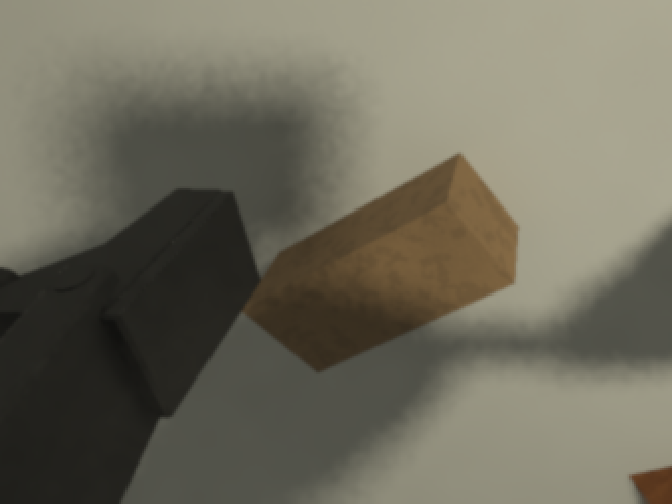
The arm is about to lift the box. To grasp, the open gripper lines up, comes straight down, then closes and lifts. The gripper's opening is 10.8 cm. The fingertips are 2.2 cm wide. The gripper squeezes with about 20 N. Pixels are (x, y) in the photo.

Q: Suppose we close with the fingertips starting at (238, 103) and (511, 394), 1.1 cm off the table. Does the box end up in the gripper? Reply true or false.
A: true
